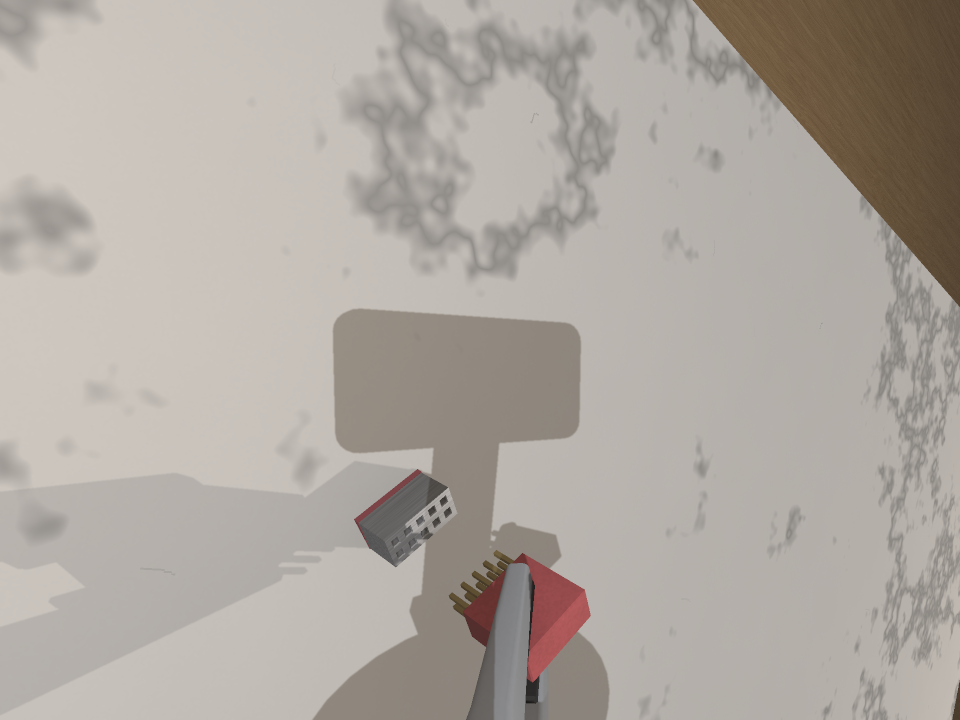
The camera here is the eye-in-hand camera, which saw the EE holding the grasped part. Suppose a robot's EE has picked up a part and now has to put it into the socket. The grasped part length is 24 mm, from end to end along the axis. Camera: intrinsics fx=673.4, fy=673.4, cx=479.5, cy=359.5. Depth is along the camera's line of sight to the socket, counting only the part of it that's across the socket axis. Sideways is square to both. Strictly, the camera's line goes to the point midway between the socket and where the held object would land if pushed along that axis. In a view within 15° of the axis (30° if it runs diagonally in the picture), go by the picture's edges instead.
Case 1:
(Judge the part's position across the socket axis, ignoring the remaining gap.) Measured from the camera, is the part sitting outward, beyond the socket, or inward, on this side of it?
Outward
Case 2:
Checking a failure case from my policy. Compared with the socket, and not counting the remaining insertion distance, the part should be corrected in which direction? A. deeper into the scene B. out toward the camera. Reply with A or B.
B
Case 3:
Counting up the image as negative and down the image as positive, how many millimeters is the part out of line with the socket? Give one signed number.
+3 mm
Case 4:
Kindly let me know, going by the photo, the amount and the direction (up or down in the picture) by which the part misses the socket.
Down, 3 mm
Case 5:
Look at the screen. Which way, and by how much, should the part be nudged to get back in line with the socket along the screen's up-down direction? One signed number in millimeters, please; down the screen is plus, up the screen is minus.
-3 mm
